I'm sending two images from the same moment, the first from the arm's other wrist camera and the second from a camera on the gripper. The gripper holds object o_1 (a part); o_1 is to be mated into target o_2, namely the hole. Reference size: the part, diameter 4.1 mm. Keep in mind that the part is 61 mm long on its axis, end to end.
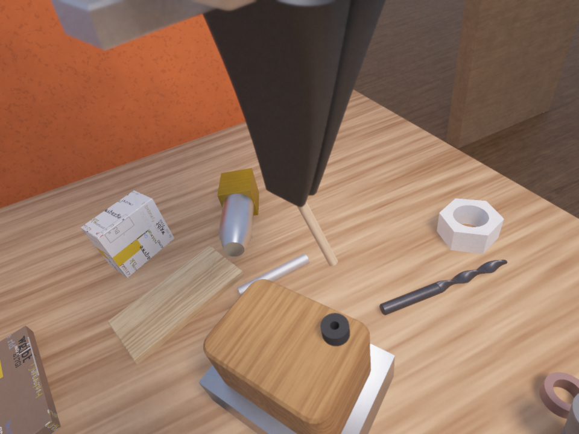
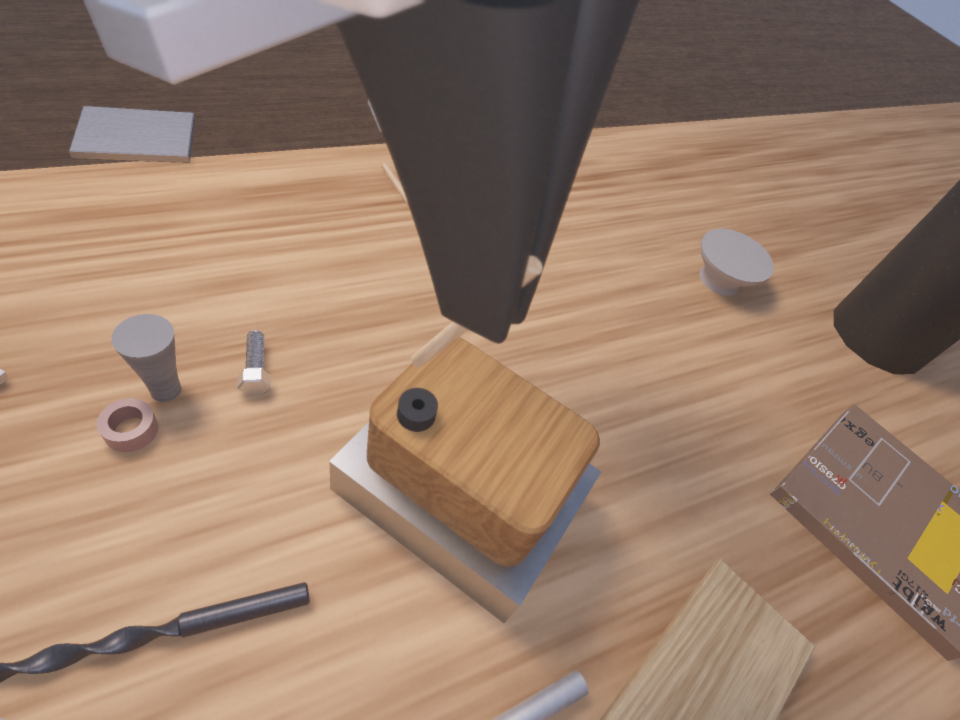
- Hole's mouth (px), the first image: (334, 325)
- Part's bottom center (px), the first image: (333, 262)
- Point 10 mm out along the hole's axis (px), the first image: (332, 313)
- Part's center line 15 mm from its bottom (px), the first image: (318, 235)
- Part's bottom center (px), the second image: (417, 360)
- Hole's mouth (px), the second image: (418, 404)
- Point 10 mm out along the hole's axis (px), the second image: (421, 388)
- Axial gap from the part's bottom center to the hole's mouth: 3.57 cm
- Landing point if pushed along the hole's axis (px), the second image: (406, 423)
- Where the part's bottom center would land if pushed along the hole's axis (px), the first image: (340, 310)
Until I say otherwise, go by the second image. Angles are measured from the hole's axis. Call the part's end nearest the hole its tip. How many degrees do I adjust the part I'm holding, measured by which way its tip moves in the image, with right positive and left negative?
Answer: 19°
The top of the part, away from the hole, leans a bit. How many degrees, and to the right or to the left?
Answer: 19° to the right
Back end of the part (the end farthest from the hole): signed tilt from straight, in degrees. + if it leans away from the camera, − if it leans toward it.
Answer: -13°
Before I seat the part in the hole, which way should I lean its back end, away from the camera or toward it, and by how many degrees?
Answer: Away from the camera, by 13 degrees.
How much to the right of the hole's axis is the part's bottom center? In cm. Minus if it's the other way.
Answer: -0.27
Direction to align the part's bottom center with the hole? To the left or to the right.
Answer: Right
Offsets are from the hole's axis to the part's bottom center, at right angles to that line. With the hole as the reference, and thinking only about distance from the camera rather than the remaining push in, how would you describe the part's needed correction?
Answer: Further from the camera
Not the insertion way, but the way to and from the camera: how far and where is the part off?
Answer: 8.4 mm too close to the camera
